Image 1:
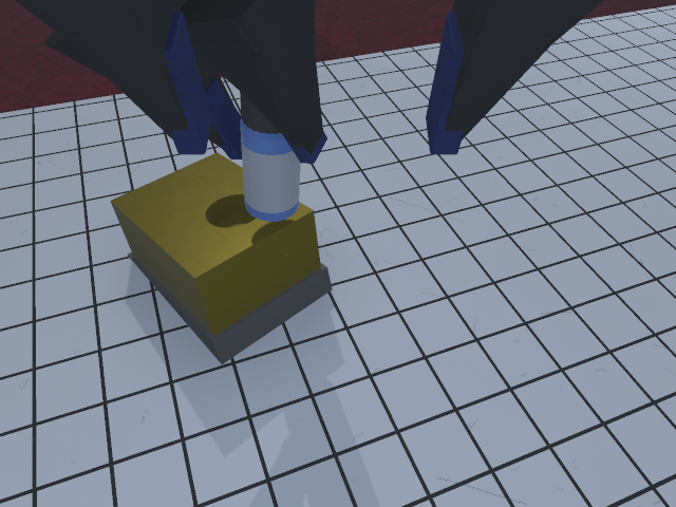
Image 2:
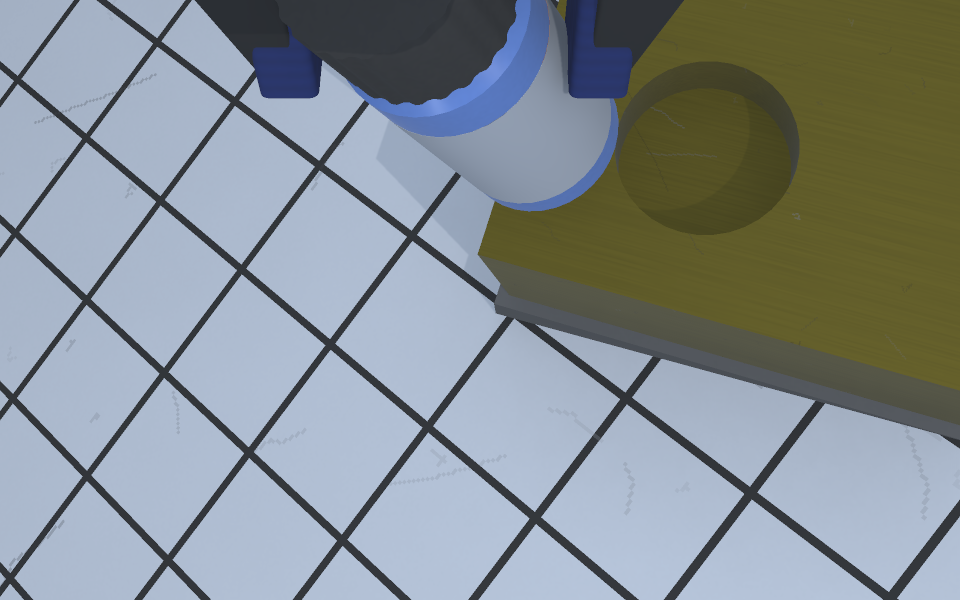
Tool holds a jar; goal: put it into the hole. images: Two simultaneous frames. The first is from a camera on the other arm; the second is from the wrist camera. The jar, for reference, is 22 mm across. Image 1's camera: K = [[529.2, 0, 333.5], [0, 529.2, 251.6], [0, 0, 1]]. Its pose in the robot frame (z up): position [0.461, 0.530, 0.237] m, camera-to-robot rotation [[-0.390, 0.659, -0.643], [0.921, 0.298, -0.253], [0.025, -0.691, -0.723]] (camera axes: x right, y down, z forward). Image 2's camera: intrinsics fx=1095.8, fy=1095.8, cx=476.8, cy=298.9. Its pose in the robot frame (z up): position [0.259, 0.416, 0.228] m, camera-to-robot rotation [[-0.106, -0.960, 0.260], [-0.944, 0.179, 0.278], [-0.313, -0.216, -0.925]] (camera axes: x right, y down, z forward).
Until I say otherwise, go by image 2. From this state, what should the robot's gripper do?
Swing the jar's back end 11 degrees to the right, pivoting on its leading end. Shift the jar 22.0 mm to the right and 2.0 mm toward the viewer. Then push it straight in.
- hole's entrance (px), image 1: [234, 210]
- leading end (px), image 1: [272, 207]
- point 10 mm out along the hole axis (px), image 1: [229, 191]
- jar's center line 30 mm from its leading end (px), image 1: [271, 145]
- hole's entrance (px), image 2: [705, 146]
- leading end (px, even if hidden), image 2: [543, 137]
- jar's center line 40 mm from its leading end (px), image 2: [428, 14]
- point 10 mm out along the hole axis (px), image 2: [708, 123]
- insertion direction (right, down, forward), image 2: [0.17, 0.18, 0.97]
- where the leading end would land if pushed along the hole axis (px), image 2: [549, 154]
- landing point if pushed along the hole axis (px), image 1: [274, 222]
